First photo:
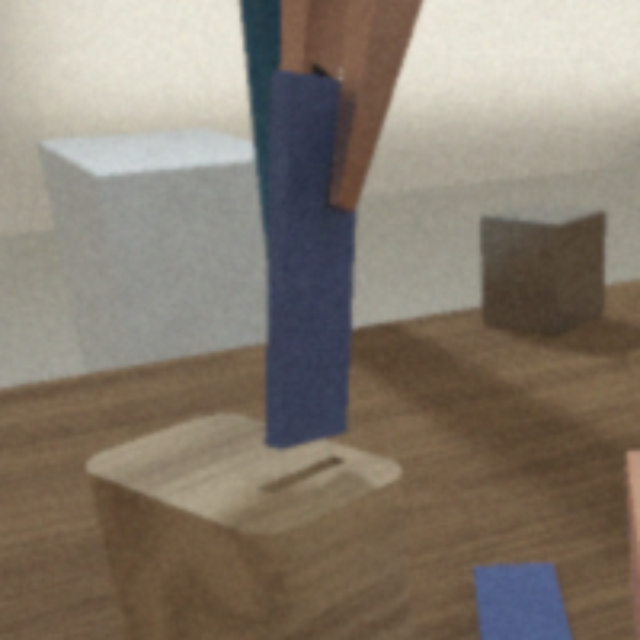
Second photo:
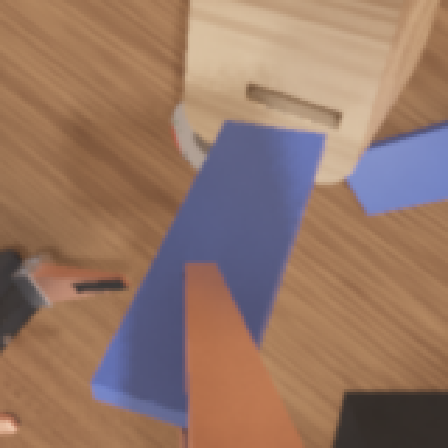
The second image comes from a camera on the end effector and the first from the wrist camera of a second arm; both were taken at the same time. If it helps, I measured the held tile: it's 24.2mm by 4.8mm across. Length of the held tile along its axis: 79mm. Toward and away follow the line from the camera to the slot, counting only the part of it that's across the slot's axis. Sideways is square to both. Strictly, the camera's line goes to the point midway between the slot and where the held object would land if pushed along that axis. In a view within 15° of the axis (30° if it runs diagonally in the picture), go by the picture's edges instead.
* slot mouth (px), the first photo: [304, 473]
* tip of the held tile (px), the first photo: [307, 439]
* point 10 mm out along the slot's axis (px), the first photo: [299, 435]
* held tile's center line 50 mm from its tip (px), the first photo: [314, 220]
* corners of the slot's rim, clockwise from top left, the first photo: [258, 488], [332, 455], [347, 460], [273, 493]
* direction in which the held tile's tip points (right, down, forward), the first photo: [-0.09, 0.94, 0.34]
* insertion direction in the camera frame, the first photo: [0.02, 0.89, 0.46]
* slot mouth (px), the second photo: [291, 105]
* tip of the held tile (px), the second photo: [274, 134]
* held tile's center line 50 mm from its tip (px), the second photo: [211, 283]
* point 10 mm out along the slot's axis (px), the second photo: [275, 126]
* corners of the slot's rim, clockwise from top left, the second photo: [247, 82], [342, 113], [337, 130], [244, 99]
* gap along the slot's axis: 9.5 mm
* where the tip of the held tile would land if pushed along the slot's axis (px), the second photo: [289, 114]
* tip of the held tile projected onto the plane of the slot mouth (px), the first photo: [311, 476]
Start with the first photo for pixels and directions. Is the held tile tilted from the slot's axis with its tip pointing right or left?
left
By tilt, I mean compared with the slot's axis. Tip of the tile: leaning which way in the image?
Left
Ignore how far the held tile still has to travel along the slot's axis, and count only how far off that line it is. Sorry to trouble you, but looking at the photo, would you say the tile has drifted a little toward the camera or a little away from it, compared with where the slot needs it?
toward
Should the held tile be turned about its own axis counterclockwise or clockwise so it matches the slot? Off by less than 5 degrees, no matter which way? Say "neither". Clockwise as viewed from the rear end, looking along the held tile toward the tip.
clockwise
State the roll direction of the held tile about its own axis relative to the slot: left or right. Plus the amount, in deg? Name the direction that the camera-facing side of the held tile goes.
right, 7 degrees
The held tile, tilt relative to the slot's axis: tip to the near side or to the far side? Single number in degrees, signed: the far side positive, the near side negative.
-6
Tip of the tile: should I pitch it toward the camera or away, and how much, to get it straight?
Away, 6°
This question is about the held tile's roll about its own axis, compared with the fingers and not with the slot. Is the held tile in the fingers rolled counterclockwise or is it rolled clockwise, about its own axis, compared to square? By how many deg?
counterclockwise, 2 degrees
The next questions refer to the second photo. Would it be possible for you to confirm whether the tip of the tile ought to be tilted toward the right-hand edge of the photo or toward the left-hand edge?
It ought to be tilted toward the right-hand edge.
